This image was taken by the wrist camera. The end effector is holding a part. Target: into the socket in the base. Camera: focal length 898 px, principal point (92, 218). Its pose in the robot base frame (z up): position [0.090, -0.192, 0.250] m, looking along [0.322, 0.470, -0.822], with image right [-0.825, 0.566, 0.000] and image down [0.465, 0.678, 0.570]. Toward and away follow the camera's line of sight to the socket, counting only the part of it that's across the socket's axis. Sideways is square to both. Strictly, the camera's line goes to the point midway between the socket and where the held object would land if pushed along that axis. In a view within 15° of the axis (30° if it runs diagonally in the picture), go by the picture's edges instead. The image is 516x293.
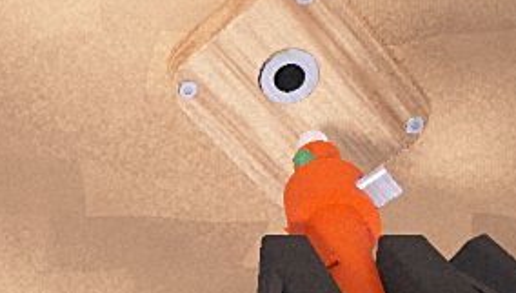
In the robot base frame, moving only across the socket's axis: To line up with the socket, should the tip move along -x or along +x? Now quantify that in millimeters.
-x, 1.1 mm
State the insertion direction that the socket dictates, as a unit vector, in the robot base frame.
[0.00, 0.00, -1.00]
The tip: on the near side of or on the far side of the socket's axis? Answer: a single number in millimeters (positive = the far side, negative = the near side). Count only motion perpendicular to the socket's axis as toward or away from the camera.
3.4
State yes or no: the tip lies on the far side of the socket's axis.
Yes
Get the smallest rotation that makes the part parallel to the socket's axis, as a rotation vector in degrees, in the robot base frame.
[-7, -2, 0]
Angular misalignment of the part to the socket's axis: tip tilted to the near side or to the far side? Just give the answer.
Far side
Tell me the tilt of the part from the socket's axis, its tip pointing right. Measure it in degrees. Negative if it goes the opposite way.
3
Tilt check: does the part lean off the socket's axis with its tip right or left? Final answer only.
Right
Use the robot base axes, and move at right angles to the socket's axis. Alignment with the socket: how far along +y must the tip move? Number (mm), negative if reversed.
-3.3
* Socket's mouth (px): (289, 78)
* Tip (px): (312, 143)
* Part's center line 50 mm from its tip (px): (345, 270)
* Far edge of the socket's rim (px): (294, 90)
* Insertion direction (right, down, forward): [0.00, -0.57, 0.82]
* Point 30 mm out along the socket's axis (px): (315, 141)
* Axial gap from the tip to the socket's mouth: 25.0 mm
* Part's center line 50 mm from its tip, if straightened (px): (371, 289)
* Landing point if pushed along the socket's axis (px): (291, 90)
